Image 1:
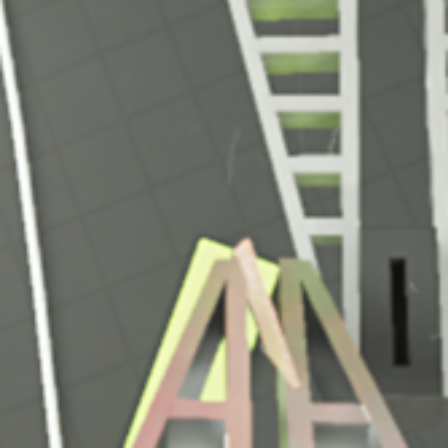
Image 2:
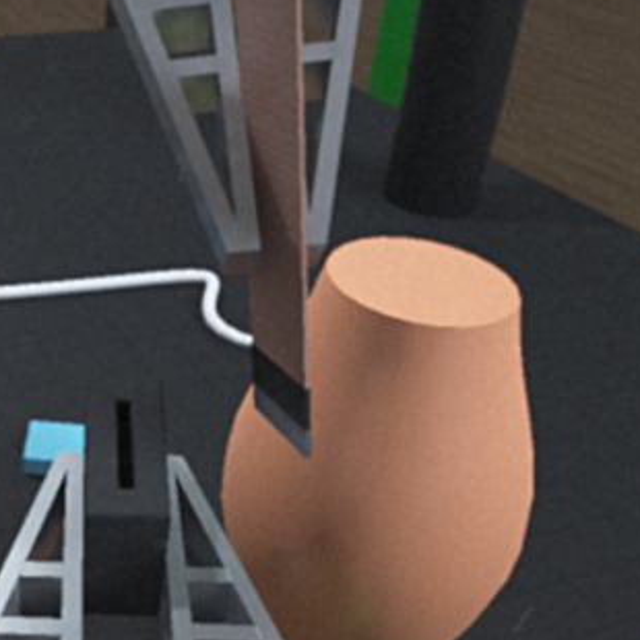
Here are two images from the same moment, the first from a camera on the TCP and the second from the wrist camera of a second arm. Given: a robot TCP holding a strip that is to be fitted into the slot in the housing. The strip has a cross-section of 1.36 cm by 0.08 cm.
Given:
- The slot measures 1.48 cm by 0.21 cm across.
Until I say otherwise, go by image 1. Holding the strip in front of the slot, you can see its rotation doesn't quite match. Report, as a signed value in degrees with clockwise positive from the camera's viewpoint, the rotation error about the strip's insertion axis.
-20 degrees
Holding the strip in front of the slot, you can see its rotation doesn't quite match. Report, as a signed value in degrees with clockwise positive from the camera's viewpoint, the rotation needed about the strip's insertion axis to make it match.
+20 degrees
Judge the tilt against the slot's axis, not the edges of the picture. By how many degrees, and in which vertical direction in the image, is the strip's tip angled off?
16° up
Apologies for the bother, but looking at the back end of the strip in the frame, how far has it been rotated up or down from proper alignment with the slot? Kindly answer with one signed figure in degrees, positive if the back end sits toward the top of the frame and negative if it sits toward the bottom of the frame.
-16°
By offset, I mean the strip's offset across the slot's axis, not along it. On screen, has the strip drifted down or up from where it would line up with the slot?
Up
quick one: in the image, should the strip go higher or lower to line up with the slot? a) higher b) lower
b
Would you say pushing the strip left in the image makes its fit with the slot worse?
Yes
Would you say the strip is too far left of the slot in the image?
Yes
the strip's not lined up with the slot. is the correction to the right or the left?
to the right
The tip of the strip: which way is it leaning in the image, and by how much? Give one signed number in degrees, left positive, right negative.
7°
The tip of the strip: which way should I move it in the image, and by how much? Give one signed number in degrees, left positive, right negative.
-7°
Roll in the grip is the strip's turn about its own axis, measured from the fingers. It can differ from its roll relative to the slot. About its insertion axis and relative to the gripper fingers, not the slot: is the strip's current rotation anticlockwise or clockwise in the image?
anticlockwise
